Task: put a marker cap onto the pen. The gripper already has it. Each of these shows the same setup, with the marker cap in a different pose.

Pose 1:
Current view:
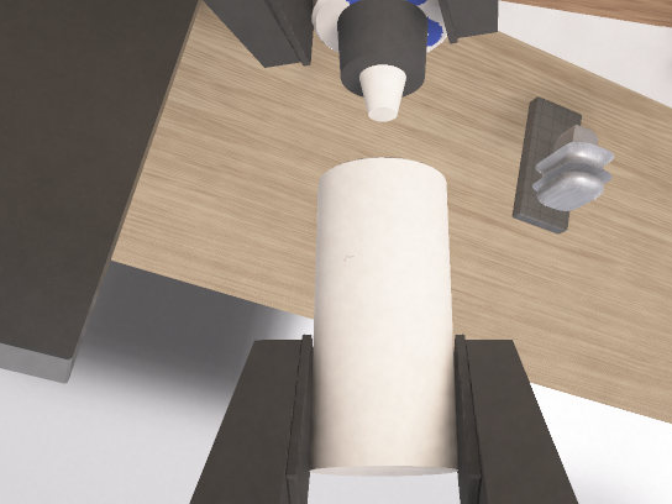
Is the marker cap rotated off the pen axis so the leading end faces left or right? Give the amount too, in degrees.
0 degrees
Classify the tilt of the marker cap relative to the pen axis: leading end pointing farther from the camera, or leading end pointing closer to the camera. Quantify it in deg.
0 degrees
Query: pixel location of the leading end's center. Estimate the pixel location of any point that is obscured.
(382, 184)

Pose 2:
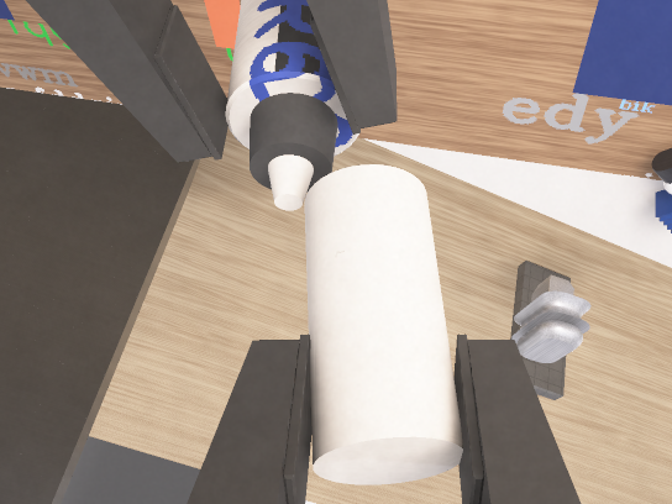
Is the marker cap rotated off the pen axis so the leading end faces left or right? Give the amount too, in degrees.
Left, 4 degrees
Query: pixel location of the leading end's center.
(365, 201)

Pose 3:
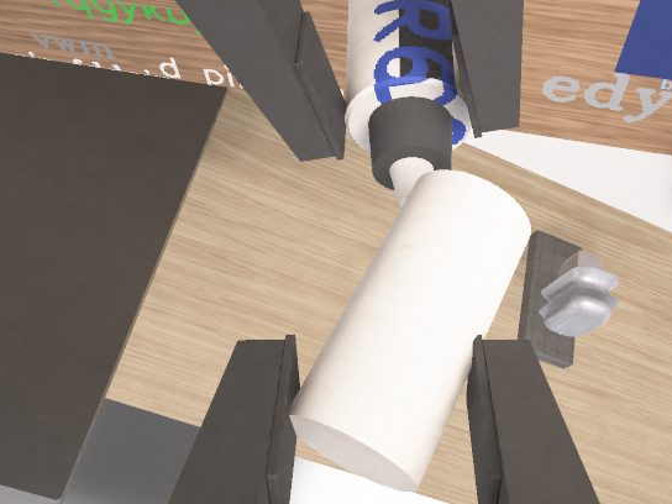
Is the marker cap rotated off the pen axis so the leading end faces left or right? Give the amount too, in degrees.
Right, 26 degrees
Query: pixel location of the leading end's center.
(471, 210)

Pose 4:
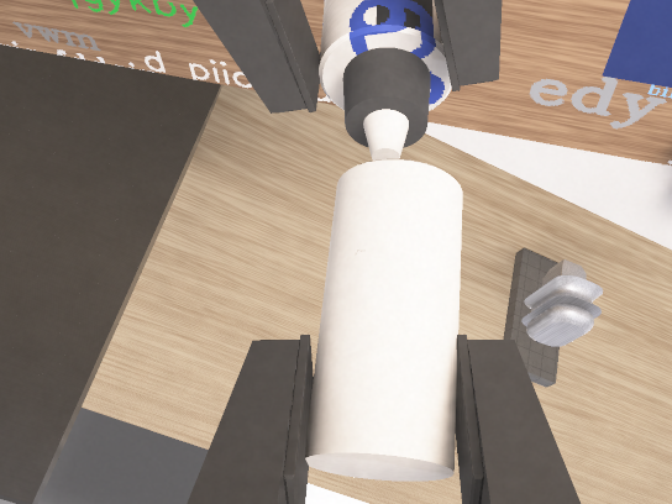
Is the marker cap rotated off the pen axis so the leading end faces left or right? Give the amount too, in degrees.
Right, 4 degrees
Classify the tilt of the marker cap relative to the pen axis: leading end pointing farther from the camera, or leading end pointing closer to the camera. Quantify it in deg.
Closer, 6 degrees
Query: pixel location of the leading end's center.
(399, 191)

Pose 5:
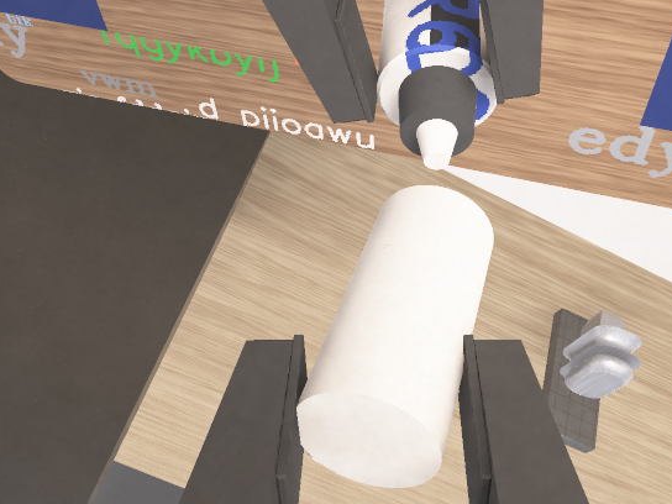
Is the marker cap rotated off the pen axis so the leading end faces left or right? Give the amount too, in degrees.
Right, 11 degrees
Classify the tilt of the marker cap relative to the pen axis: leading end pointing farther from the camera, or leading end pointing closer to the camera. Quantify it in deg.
Farther, 12 degrees
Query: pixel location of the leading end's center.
(435, 231)

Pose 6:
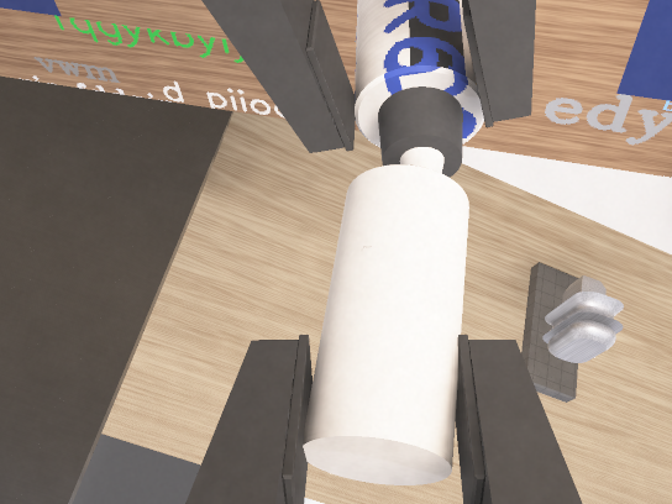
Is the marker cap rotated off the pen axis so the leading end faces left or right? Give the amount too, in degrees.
Right, 7 degrees
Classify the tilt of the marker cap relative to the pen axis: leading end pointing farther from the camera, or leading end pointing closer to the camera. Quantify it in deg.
0 degrees
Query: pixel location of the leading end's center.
(407, 201)

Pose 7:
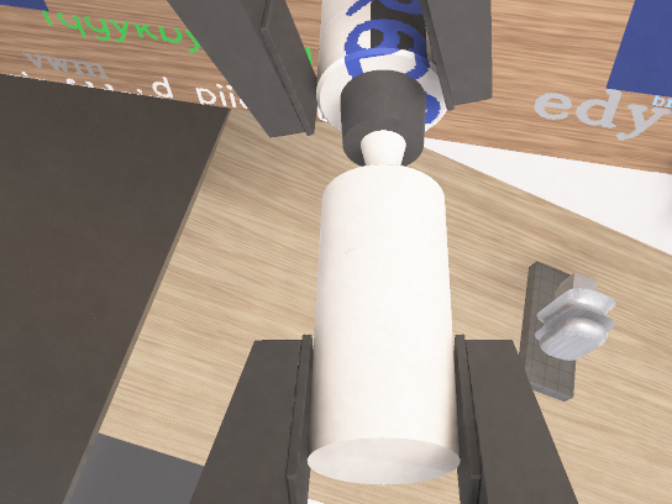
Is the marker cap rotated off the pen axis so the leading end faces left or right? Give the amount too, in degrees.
0 degrees
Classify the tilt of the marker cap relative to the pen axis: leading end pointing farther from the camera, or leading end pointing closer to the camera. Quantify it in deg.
0 degrees
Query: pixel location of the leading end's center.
(383, 201)
